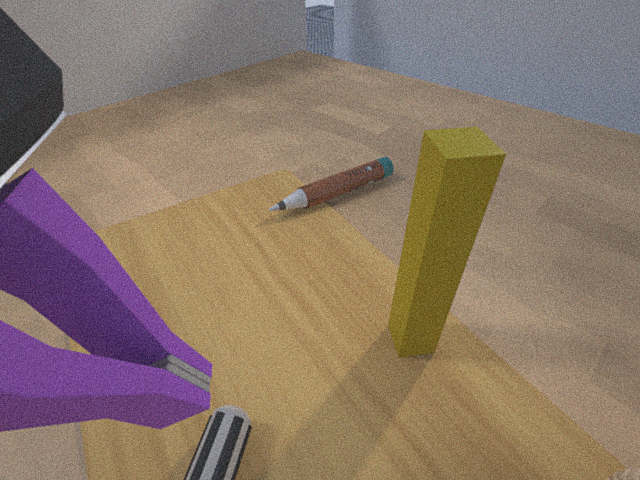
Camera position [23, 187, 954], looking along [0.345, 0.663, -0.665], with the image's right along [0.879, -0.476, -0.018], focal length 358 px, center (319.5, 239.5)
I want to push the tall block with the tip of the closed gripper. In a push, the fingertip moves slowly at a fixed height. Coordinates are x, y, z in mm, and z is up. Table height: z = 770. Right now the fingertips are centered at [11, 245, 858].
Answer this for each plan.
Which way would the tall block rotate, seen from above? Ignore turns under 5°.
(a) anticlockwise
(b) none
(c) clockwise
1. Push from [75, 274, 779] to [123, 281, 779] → c
